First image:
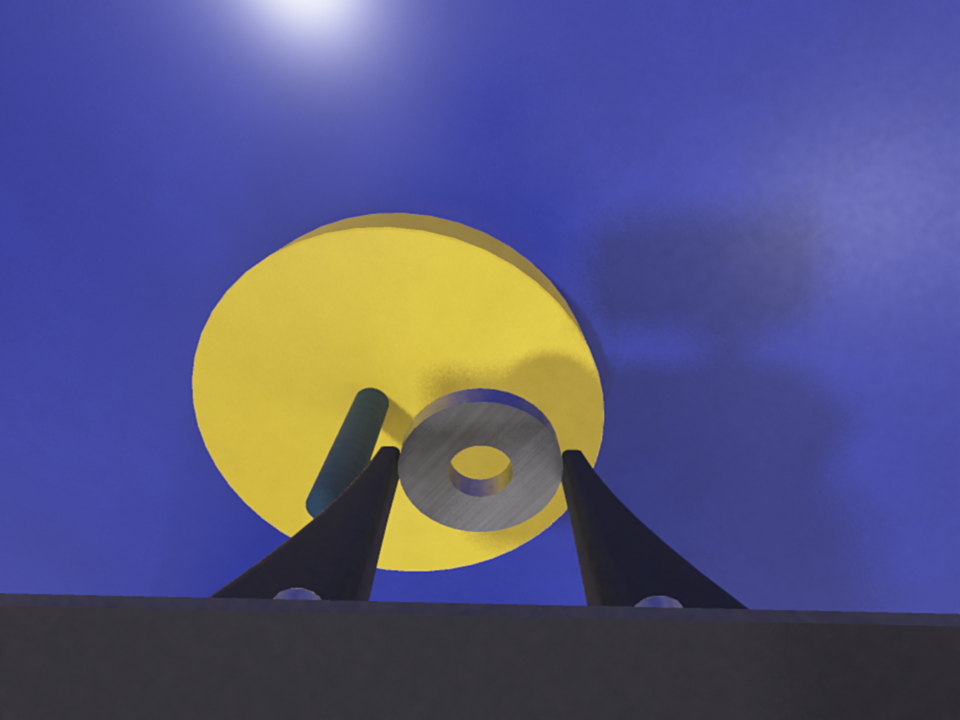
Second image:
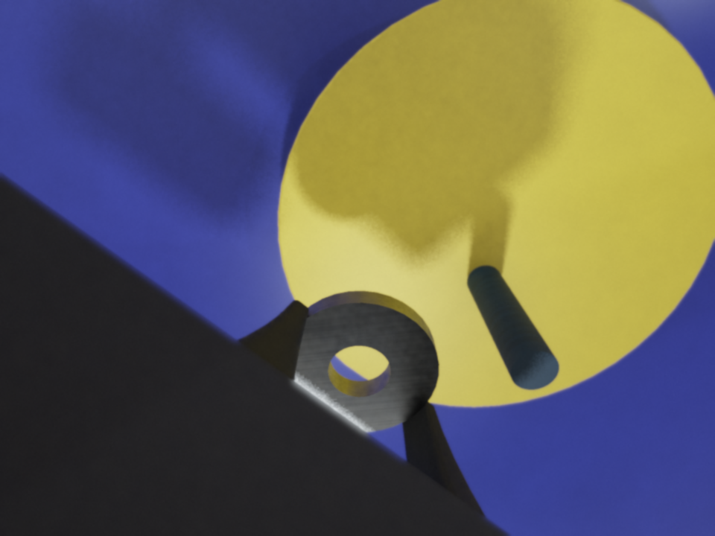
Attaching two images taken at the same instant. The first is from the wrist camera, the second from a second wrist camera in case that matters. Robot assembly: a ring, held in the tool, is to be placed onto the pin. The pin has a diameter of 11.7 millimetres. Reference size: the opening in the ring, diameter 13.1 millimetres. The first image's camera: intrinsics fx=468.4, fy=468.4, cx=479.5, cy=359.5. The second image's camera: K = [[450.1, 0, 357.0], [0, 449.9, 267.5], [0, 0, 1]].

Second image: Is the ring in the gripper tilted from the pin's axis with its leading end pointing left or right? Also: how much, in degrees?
Right, 1°

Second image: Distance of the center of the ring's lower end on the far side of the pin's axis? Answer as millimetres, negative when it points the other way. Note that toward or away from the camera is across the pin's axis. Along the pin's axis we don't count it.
-22.2

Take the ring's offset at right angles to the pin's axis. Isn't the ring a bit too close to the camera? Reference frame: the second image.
Yes

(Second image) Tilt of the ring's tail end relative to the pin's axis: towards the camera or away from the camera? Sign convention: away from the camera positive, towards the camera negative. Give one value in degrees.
-1

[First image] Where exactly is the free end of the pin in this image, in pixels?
[329, 507]

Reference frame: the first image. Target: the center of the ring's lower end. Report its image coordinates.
[480, 455]

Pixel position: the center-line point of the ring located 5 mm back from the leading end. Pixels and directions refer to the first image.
[480, 470]

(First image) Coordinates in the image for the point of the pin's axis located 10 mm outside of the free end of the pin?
[315, 539]

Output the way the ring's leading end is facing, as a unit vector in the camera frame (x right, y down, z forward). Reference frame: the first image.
[-0.01, -0.45, 0.89]

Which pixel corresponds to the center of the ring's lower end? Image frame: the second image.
[359, 356]

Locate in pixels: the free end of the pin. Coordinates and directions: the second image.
[534, 371]

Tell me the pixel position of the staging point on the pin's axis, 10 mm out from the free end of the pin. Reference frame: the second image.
[551, 399]

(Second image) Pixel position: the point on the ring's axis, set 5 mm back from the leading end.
[359, 371]

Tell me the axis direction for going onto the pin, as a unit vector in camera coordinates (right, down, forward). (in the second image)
[0.00, -0.43, 0.90]

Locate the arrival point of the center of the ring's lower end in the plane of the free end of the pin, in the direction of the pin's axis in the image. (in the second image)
[359, 339]

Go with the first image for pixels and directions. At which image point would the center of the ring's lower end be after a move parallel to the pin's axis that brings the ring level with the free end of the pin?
[480, 436]
